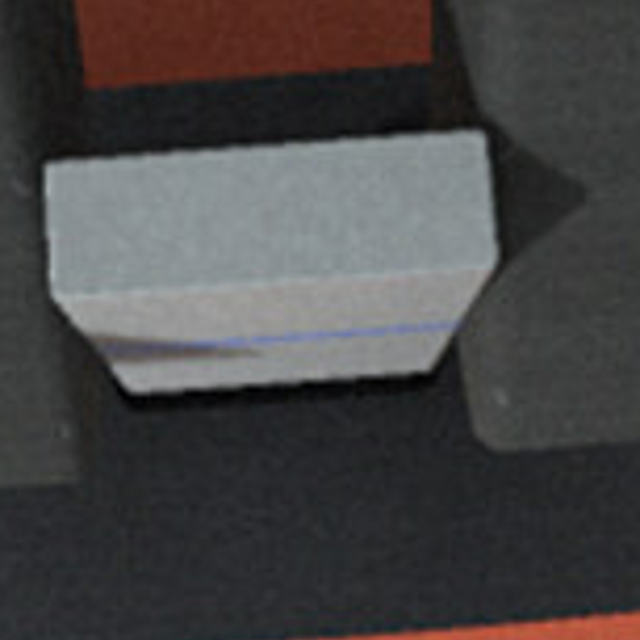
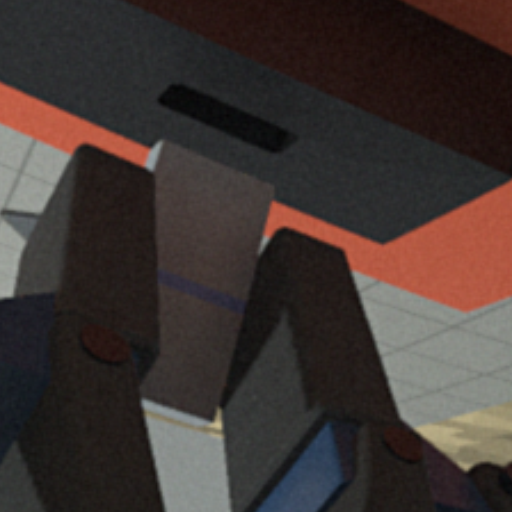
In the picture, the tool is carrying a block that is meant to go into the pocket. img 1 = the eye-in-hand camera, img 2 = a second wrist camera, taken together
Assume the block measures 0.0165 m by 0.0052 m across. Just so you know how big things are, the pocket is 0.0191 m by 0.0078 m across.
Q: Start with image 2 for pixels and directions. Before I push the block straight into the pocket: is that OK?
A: Yes. It's lined up and straight, so guide it straight in.
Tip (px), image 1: x=277, y=333
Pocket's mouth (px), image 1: x=275, y=337
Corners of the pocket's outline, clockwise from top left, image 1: x=109, y=283, x=432, y=258, x=444, y=391, x=117, y=415
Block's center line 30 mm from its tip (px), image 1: x=271, y=226
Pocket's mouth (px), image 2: x=227, y=119
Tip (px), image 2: x=212, y=169
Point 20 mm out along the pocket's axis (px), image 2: x=189, y=255
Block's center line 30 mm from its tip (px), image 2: x=149, y=386
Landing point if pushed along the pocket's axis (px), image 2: x=226, y=122
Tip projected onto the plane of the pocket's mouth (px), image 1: x=278, y=350
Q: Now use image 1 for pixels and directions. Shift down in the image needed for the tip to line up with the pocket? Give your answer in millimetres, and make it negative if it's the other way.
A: -1
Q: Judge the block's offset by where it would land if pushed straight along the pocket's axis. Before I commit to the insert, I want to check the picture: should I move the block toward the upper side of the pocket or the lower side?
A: Move it toward the upper side in the picture.
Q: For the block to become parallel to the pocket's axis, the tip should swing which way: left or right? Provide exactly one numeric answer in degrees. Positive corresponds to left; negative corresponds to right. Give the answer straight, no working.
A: 0
